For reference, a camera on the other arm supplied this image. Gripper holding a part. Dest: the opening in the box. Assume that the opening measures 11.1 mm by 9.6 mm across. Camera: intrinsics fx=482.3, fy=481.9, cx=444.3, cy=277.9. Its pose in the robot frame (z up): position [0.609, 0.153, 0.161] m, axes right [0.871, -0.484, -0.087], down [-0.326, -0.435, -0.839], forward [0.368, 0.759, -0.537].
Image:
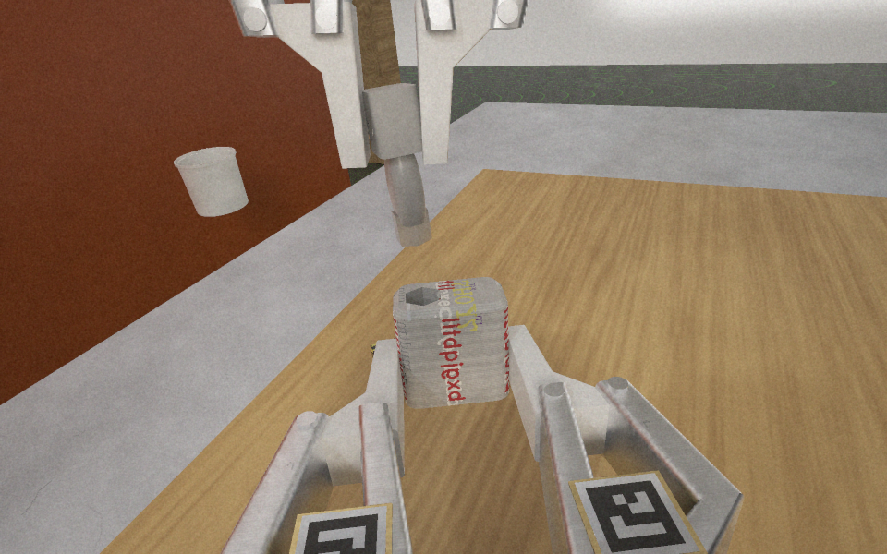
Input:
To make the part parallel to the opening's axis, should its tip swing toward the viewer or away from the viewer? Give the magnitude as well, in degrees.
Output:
0°
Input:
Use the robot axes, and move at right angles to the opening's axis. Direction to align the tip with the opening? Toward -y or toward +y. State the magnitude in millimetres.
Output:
11.7 mm -y
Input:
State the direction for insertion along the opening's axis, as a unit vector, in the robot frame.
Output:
[-0.07, -0.09, -0.99]
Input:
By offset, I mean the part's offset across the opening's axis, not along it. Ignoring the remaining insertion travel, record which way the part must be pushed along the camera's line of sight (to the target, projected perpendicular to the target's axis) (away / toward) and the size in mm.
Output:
Toward, 12.5 mm
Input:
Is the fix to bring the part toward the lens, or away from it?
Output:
Toward the lens, 12.5 mm.
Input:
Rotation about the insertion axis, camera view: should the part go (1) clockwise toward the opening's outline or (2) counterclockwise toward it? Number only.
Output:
1
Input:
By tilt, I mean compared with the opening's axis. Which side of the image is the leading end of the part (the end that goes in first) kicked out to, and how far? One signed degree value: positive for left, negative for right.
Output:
-4°
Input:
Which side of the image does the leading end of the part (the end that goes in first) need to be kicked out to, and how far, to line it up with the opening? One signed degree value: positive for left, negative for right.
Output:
4°
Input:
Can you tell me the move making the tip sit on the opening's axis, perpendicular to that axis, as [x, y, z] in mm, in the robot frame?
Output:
[-4.3, -11.7, 1.4]
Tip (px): (414, 240)
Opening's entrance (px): (422, 296)
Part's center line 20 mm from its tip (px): (402, 171)
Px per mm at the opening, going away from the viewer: 1.7
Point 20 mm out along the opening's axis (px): (415, 227)
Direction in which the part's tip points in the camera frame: [0.14, 0.89, 0.44]
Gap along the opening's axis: 11.9 mm
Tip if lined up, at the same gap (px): (418, 256)
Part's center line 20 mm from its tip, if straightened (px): (407, 171)
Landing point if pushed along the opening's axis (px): (418, 276)
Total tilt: 4°
